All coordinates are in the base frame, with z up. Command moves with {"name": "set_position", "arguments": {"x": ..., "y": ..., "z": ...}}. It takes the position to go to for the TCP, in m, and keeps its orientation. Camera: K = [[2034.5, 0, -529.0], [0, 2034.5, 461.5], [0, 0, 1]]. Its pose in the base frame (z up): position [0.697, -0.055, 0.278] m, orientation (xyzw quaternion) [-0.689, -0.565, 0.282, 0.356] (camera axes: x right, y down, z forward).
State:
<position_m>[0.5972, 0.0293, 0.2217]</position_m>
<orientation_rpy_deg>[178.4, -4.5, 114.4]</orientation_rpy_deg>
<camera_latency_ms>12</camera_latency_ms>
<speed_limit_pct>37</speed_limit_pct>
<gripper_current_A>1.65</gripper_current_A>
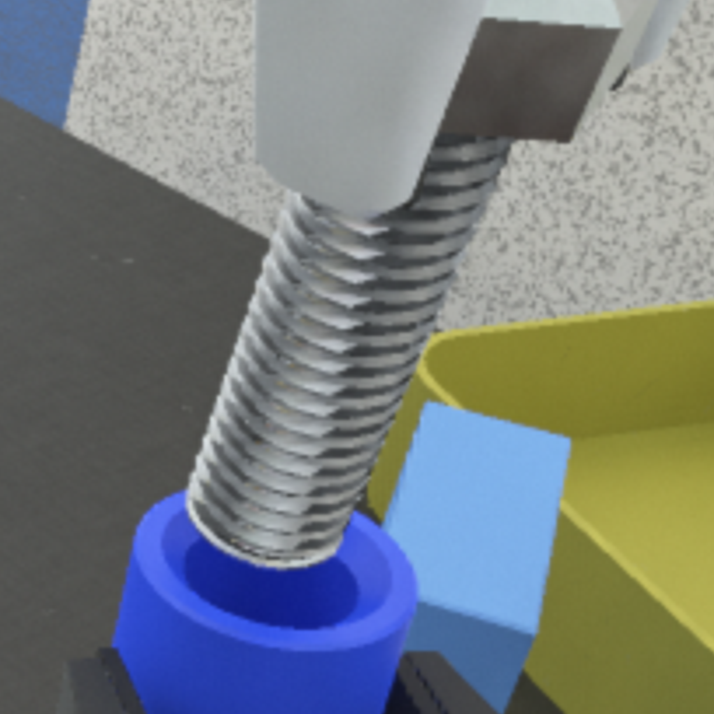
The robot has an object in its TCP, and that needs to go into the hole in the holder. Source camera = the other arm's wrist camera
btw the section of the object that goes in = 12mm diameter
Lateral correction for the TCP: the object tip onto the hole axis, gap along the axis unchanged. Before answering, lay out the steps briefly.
Now at [0.5972, 0.0293, 0.2217]
Move by [0.0015, 0.0009, 0.0001]
x: 0.5972 + 0.0015 = 0.5987
y: 0.0293 + 0.0009 = 0.0302
z: 0.2217 + 0.0001 = 0.2218
Final answer: {"name": "set_position", "arguments": {"x": 0.5987, "y": 0.0302, "z": 0.2218}}
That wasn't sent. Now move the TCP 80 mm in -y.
{"name": "set_position", "arguments": {"x": 0.5972, "y": -0.0507, "z": 0.2217}}
